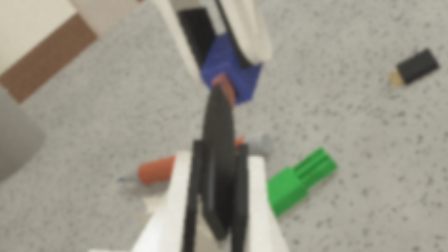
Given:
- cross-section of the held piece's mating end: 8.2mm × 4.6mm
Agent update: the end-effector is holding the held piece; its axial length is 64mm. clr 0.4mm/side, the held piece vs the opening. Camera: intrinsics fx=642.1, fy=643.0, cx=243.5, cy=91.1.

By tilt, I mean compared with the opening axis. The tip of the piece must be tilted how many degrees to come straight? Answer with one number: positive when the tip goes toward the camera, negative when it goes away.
+11°
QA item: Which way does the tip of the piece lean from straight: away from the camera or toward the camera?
The tip leans 11° away from the camera.
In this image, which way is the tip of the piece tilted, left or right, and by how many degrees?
Left, 8 degrees
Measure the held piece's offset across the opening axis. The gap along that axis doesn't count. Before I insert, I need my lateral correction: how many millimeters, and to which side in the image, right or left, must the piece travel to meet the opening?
1.1 mm, right
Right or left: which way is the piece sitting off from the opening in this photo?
left
